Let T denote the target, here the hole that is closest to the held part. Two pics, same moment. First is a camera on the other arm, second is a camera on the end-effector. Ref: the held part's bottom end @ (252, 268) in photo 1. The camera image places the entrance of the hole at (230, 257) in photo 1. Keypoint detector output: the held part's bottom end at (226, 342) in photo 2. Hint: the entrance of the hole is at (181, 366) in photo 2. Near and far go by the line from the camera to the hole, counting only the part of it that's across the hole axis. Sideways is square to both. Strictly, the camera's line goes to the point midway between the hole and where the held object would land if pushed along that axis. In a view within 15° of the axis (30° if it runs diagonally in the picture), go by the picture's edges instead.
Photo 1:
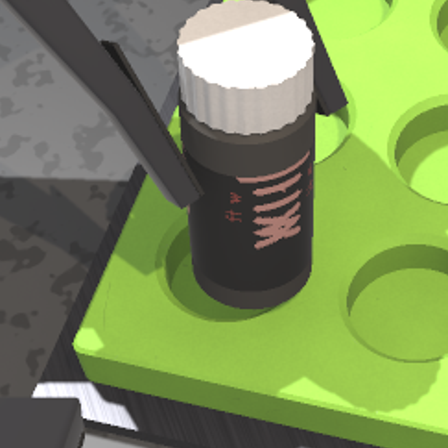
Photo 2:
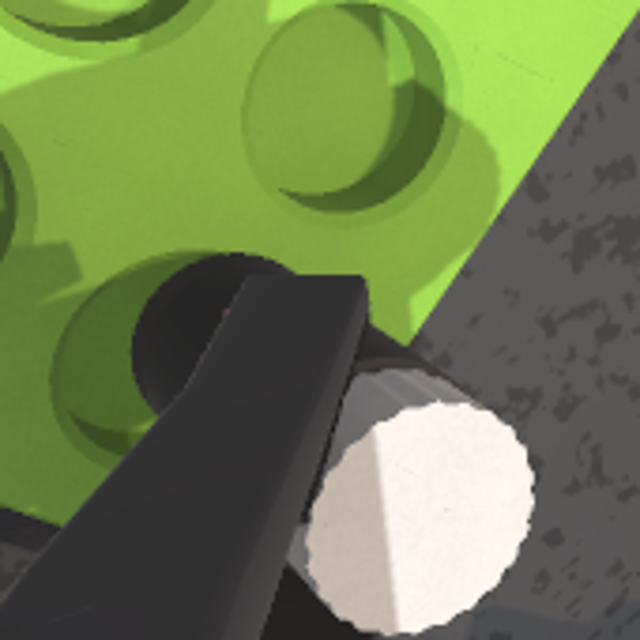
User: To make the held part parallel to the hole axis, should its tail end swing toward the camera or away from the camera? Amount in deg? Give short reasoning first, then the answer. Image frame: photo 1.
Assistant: Leading end at (252, 268)
50 mm back along its center line: (247, 113)
If it were straight, that would be at (227, 132)
The difference has a component of 16.1 px away from the camera
At about 3.62 px/mm, that's 16.1 / 3.62 = 4.4 mm
Its tail end leans asin(4.4 / 50) = 5° that way, so its leading end points toward the camera
Final answer: Toward, 5 deg

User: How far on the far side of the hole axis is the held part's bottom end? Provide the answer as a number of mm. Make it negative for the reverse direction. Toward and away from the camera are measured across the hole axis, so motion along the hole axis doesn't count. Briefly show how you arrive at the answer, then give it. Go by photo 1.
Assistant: Photo 1: leading end at (252, 268), hole at (230, 257)
Photo 2: leading end at (226, 342), hole at (181, 366)
Let g be the gap along the axis, d the offset away from photo 1's camera, and s the offset to the right in photo 1
s ≈ 4.7 mm
In photo 1 it looks -3.5 mm out along the axis: 0.59 g + 0.81 d - 0.01 s = -3.5
In photo 2 it looks 1.5 mm out along the axis: 0.53 g - 0.61 d - 0.6 s = 1.5
Solving: g = 1.8 mm, d = -5.5 mm
Final answer: -5.5

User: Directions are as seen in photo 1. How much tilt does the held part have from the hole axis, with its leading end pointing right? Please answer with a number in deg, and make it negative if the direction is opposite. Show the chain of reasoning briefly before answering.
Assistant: Leading end at (252, 268)
50 mm back along its center line: (247, 113)
If it were straight, that would be at (227, 132)
The difference has a component of 23.4 px right
At about 4.73 px/mm, that's 23.4 / 4.73 = 4.9 mm
Its tail end leans asin(4.9 / 50) = 6° that way, so its leading end points left
Final answer: -6
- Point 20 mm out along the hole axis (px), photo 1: (220, 208)
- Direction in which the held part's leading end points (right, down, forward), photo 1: [-0.04, 0.60, 0.80]
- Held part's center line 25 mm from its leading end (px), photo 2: (284, 393)
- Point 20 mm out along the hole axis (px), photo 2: (233, 422)
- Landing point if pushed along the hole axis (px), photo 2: (221, 337)
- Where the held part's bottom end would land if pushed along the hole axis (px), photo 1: (253, 272)

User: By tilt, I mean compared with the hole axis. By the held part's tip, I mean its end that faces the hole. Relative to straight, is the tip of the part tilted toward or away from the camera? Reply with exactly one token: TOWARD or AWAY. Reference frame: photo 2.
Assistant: AWAY

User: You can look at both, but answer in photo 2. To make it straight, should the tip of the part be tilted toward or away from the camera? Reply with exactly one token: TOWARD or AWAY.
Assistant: TOWARD
